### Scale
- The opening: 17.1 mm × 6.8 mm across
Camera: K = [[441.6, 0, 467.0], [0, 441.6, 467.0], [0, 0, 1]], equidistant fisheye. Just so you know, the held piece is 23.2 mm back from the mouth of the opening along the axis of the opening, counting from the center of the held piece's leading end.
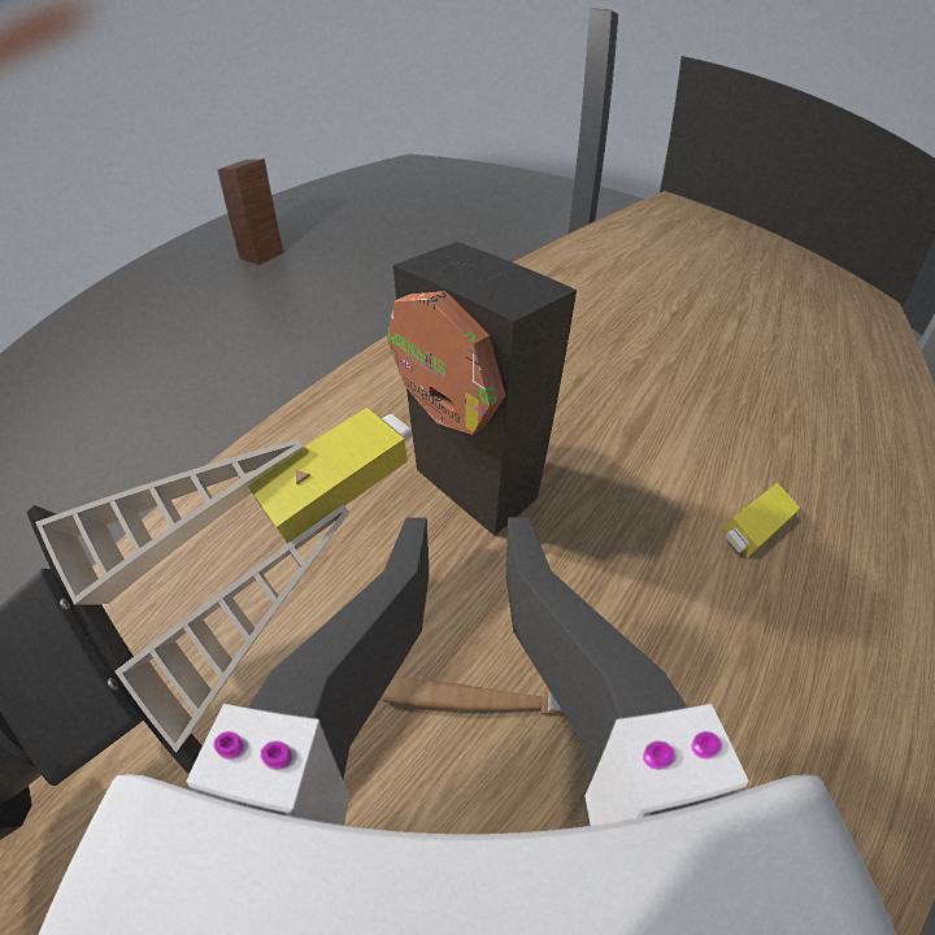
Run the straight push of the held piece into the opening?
Yes. It's lined up and straight, so slide it straight in.
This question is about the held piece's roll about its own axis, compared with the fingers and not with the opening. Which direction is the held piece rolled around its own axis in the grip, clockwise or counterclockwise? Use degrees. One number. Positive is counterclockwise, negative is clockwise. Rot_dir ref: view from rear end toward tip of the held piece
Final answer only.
31
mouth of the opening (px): [441, 398]
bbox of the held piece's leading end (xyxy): [390, 414, 412, 436]
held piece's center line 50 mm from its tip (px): [302, 490]
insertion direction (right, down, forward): [0.71, -0.54, 0.45]
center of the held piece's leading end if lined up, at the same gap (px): [400, 424]
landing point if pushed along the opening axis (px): [441, 399]
